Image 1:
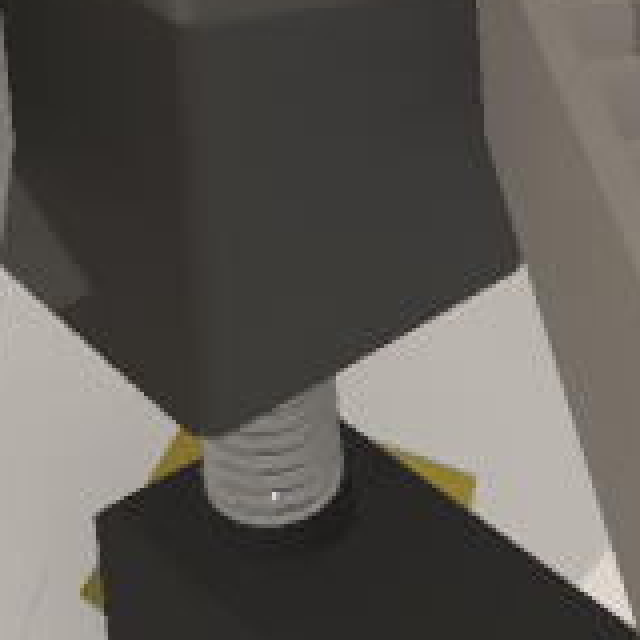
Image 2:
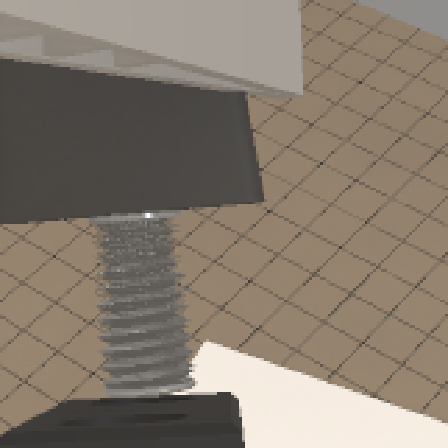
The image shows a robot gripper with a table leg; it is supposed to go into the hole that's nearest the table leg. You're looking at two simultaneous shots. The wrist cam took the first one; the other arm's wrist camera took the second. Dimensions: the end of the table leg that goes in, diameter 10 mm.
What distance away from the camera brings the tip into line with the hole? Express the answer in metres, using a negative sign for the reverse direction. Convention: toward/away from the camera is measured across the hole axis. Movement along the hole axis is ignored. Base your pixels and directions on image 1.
-0.0020

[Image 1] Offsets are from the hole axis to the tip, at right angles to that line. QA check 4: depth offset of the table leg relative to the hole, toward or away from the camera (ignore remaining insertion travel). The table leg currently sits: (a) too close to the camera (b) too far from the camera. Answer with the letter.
b

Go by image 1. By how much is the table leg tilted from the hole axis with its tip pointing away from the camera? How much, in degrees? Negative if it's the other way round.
+5

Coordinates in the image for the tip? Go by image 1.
(273, 479)

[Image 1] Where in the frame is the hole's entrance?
(283, 507)

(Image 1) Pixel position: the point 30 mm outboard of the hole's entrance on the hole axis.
(250, 112)

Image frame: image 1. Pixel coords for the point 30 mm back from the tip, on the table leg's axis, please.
(243, 105)

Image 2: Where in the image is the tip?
(150, 390)

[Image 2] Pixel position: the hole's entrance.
(143, 400)

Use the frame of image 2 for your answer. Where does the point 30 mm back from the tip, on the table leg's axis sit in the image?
(123, 100)

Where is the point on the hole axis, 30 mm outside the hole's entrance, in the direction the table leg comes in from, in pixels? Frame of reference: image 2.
(130, 108)

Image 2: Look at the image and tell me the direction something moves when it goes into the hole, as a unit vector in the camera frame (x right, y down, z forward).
[0.05, 1.00, -0.01]

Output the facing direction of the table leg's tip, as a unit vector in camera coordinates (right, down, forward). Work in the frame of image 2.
[0.09, 0.99, 0.06]

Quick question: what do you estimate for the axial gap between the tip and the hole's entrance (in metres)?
0.0009 m

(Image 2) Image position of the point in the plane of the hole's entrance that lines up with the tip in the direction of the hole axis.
(150, 399)

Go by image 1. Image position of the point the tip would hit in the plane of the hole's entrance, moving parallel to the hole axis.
(274, 490)
